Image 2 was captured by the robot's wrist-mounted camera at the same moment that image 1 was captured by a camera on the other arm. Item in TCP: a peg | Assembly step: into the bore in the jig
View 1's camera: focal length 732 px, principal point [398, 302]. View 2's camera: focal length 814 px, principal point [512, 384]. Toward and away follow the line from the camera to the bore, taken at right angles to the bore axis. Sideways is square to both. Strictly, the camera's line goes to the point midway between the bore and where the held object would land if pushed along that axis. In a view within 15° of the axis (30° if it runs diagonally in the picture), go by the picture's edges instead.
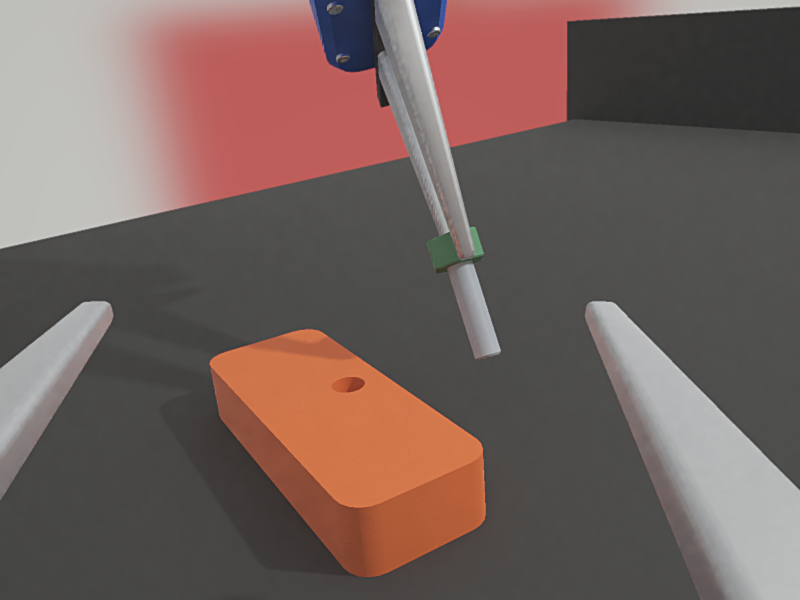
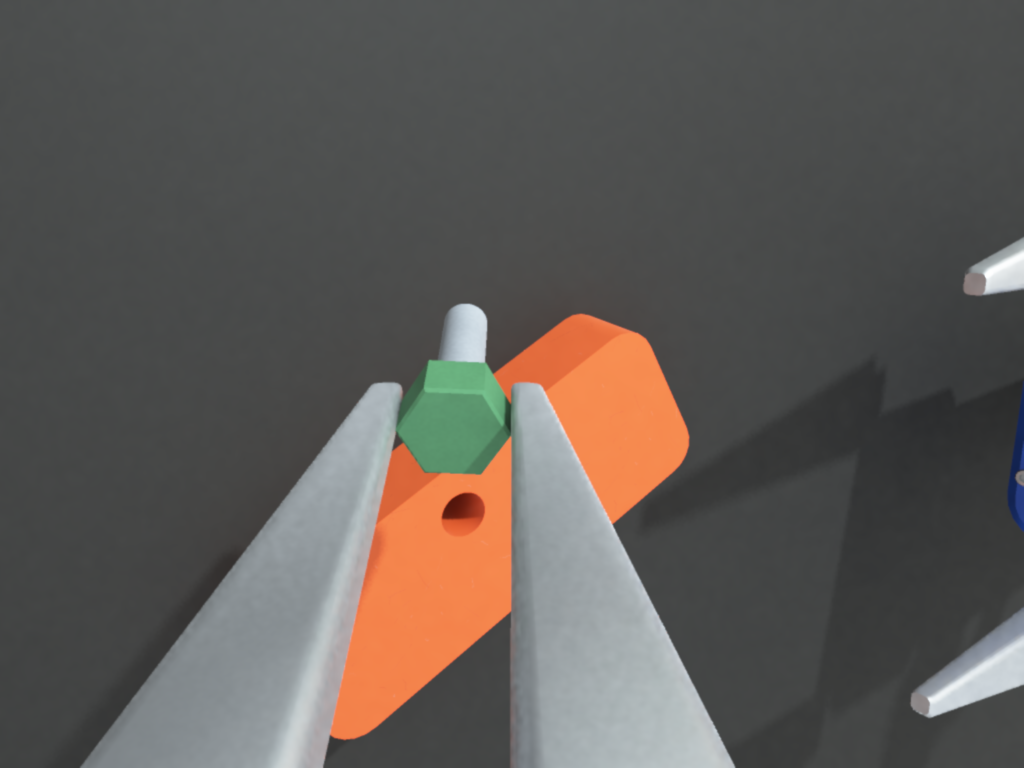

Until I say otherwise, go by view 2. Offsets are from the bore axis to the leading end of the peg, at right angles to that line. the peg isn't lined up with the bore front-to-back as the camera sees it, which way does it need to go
back, away from the camera
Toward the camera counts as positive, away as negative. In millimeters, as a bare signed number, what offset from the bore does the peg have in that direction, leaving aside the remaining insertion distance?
31.0
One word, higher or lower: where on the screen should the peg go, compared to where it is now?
lower
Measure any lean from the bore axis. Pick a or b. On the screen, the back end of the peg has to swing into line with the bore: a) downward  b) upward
b
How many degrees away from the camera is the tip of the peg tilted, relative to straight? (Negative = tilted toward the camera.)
14°
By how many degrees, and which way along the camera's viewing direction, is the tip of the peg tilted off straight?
14° away from the camera
